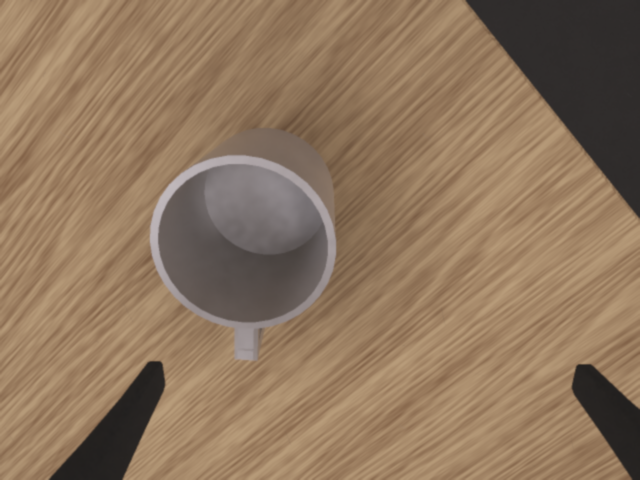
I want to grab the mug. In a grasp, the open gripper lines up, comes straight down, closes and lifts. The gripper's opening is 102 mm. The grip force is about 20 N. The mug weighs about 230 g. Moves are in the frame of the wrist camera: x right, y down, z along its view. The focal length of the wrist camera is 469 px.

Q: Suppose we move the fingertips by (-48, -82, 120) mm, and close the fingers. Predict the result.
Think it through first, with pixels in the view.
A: Open fingertips: (148, 144) and (349, 144)
Their height above the table: 43 mm
Way in: clear.
The fingers overlap it by 45 mm from their tips.
They meet a corner or a slope.
That's too steep for friction to hold.
Answer: It slips out as the fingers close.

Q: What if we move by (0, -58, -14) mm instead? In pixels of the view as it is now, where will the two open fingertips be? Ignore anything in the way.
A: (143, 129) and (608, 128)
